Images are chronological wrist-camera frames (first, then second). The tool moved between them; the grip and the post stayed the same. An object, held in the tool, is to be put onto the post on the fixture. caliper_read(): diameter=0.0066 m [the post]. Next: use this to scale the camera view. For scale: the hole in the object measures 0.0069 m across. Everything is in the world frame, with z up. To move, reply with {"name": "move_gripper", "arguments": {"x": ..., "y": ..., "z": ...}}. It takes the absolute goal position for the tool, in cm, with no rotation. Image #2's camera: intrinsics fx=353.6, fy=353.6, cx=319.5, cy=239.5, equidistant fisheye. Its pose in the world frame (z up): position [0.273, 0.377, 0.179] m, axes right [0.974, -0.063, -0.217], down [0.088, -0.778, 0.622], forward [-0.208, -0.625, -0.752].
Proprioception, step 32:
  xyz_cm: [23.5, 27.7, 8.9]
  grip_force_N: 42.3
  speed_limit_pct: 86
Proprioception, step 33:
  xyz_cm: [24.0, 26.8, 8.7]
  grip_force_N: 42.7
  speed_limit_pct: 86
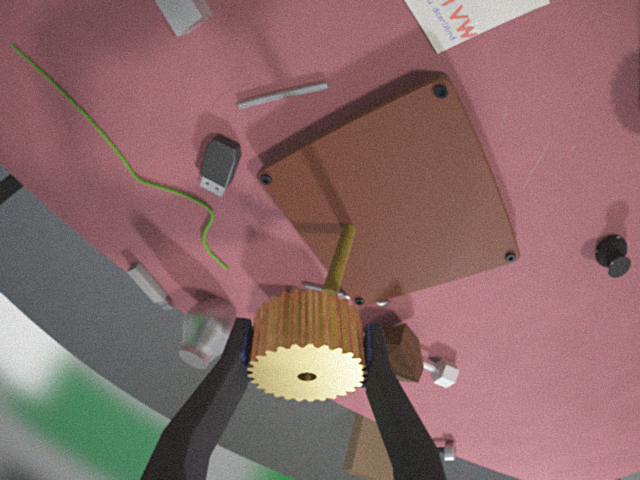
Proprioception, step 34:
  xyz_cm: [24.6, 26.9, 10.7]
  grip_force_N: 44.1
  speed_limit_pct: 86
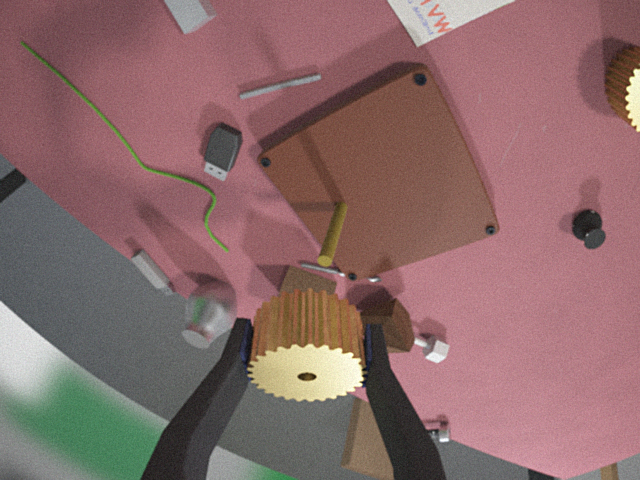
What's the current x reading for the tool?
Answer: 24.6
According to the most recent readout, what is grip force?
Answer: 44.1 N
